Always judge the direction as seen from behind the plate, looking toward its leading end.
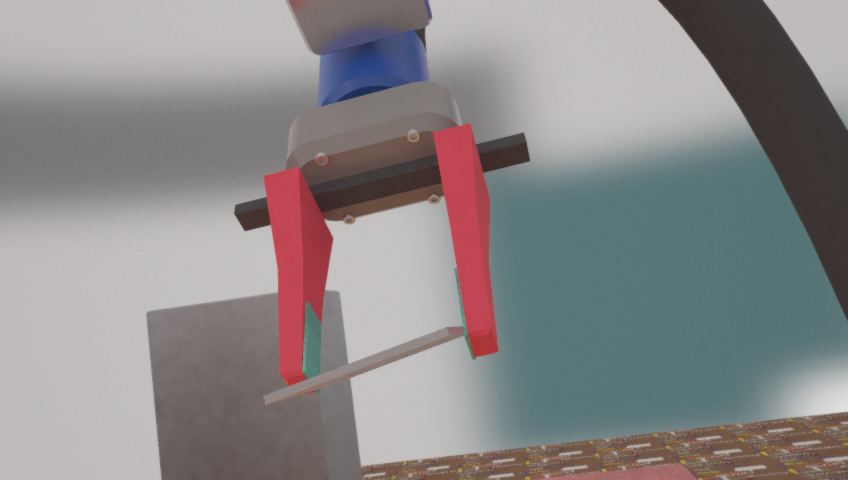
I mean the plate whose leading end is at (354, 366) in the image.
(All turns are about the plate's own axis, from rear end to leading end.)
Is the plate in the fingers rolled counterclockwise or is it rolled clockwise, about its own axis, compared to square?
clockwise
